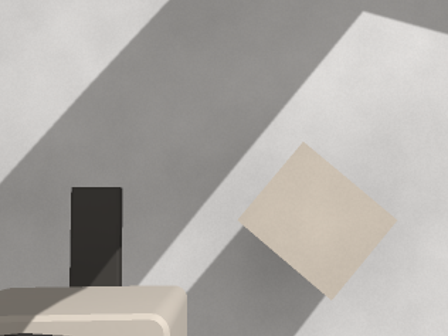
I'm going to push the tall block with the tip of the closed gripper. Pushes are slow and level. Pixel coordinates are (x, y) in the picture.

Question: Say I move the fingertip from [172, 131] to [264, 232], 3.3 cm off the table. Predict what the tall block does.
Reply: It slides, and turns counterclockwise by about 30° (seen from above).
